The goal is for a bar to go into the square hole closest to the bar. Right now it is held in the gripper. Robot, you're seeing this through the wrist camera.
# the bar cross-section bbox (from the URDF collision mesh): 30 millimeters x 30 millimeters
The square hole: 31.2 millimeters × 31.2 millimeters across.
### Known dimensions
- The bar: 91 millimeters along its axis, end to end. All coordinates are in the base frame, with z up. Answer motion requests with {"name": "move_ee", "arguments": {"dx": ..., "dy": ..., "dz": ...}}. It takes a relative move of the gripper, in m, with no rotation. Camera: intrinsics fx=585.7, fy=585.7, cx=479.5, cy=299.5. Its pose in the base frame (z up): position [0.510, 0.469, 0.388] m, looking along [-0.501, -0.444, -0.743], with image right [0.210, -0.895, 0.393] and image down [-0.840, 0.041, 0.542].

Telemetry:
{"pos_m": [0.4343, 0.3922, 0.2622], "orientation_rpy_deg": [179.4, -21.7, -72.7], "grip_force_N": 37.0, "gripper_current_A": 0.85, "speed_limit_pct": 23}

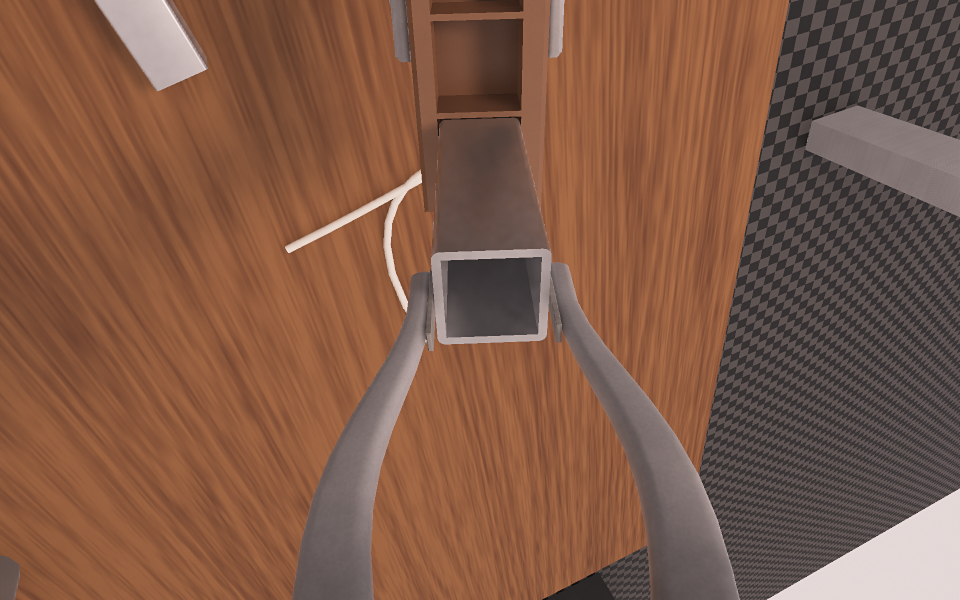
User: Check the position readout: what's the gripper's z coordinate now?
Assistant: 0.2622

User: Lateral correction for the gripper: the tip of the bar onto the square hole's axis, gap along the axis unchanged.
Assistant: {"name": "move_ee", "arguments": {"dx": -0.0003, "dy": 0.0000, "dz": 0.0000}}

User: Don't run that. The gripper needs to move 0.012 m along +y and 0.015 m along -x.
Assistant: {"name": "move_ee", "arguments": {"dx": -0.0150, "dy": 0.0120, "dz": 0.0000}}
